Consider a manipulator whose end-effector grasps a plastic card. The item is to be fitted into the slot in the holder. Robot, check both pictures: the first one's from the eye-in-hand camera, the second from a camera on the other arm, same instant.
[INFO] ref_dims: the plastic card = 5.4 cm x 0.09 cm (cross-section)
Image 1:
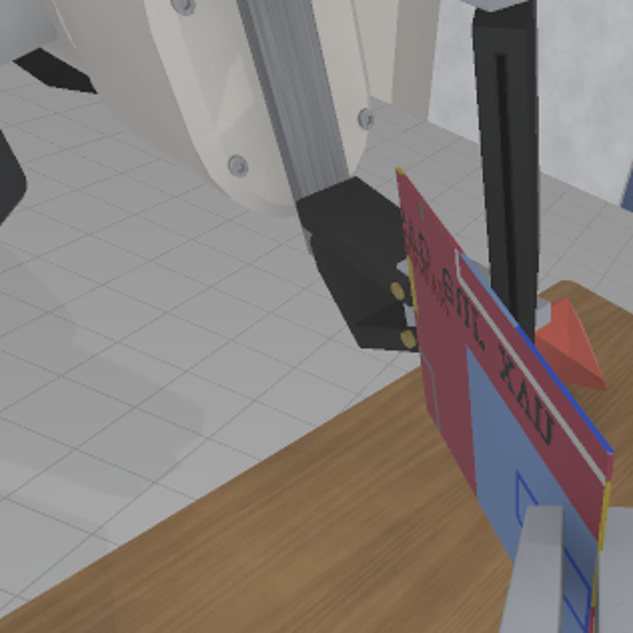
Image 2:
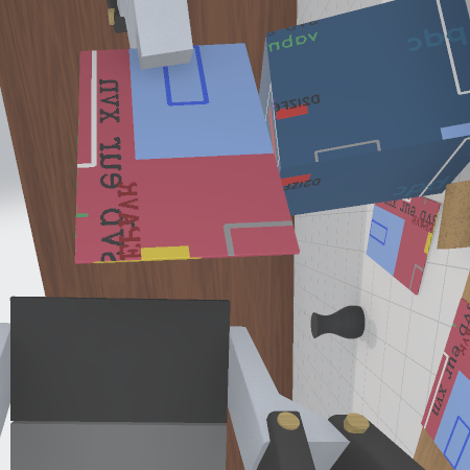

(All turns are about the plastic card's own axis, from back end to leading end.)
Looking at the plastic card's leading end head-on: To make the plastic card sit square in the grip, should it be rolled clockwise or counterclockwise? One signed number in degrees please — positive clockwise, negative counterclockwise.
3

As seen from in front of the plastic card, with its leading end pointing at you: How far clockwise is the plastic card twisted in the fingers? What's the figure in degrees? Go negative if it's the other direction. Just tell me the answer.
-3

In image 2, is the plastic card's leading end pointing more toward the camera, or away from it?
Toward

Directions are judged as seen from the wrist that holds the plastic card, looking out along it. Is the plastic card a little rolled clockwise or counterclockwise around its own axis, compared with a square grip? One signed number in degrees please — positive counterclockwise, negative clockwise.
-3
